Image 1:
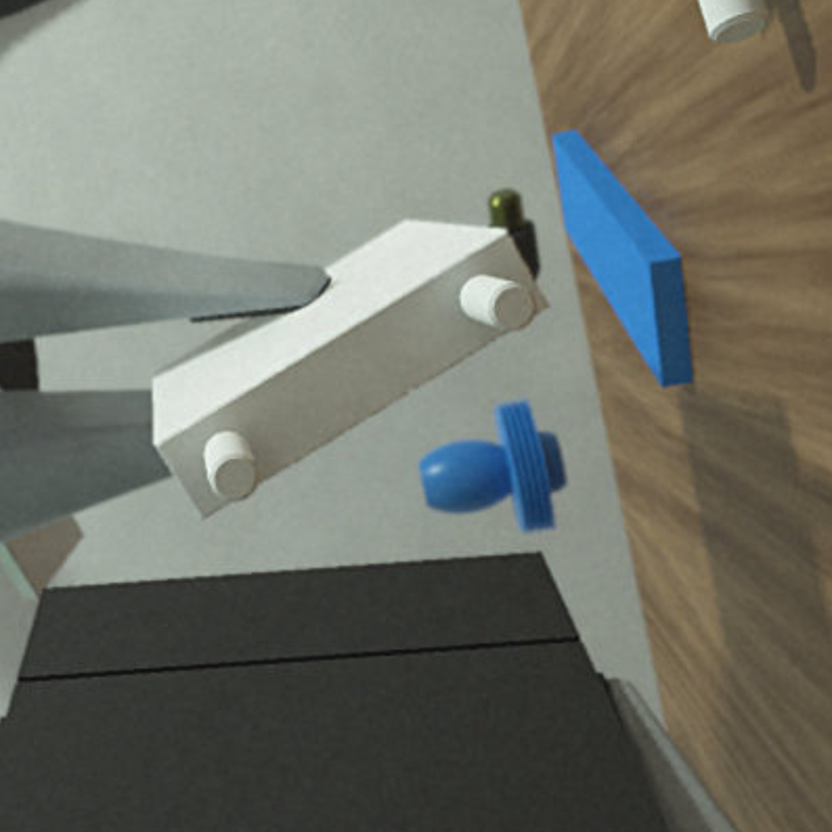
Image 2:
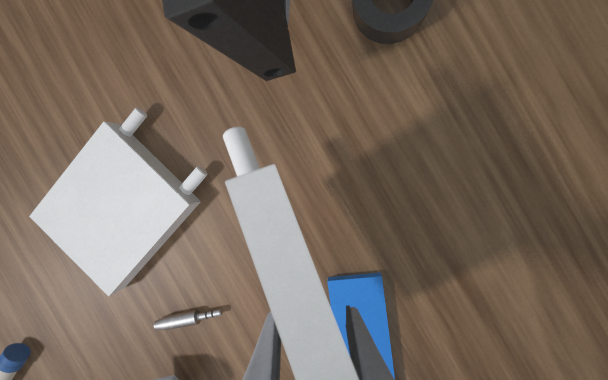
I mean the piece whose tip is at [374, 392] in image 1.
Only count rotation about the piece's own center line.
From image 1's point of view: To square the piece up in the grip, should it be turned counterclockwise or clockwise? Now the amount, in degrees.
6° clockwise
